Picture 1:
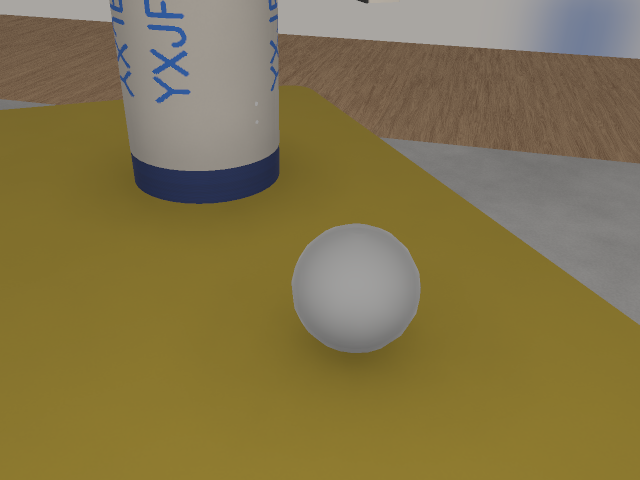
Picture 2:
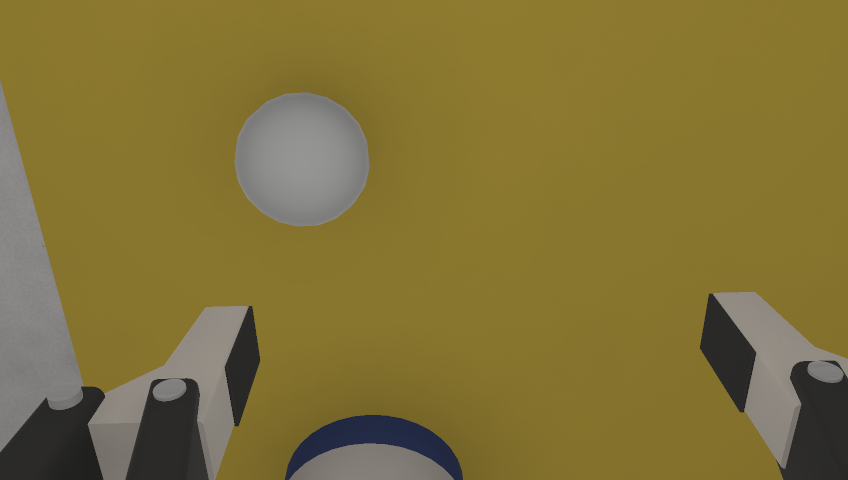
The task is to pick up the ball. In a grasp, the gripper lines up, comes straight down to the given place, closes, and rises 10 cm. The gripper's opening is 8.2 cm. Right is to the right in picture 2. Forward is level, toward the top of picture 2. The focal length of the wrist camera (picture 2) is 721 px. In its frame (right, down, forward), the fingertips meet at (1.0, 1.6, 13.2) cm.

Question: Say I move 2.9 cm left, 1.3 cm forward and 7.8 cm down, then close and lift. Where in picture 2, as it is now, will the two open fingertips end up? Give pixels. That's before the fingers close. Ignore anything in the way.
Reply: (201, 135) and (503, 127)

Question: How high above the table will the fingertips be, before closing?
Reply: 1.6 cm

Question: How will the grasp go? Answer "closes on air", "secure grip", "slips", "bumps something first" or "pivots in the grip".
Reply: secure grip
